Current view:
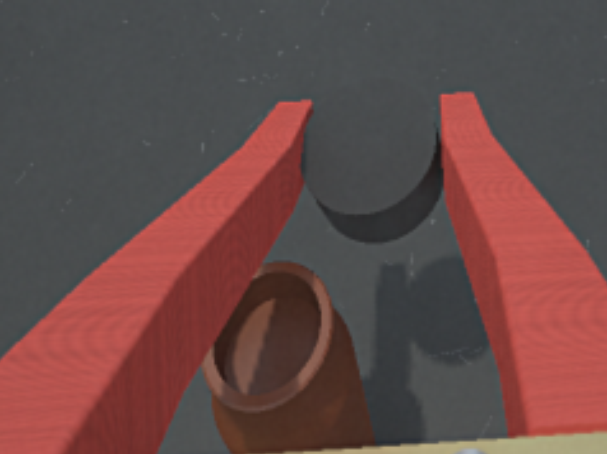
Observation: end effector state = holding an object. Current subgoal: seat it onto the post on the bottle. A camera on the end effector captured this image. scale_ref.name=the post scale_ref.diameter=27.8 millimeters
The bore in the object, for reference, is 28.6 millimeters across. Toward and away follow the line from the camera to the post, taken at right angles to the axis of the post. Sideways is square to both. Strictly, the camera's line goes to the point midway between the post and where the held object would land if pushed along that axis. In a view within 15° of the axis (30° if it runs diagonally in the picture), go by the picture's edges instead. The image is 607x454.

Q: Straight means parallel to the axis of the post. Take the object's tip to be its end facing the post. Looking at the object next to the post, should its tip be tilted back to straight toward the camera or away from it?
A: Its tip should be tilted back toward the camera.
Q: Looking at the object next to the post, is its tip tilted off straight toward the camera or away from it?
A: Its tip is tilted off away from the camera.
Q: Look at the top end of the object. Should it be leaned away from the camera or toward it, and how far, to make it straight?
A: Away from the camera, 5 degrees
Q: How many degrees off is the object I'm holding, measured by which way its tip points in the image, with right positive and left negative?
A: 9°
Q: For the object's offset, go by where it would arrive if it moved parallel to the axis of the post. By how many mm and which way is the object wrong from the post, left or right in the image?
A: 32 mm right
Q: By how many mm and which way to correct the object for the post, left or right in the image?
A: 32 mm left
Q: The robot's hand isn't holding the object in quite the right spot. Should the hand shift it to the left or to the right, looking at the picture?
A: It should shift it to the left.
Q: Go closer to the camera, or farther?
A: Closer.
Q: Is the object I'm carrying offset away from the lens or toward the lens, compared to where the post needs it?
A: It's offset away from the lens.
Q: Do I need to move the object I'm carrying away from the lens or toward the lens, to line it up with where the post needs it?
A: I need to move it toward the lens.
